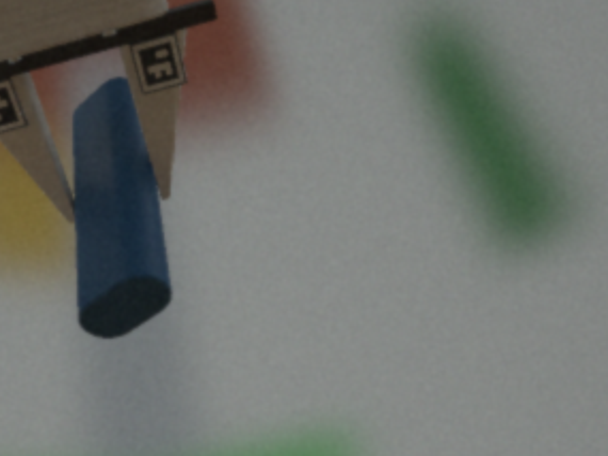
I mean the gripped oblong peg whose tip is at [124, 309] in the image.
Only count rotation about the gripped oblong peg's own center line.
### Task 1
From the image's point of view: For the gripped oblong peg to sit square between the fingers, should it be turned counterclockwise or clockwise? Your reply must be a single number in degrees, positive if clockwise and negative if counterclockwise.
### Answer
26
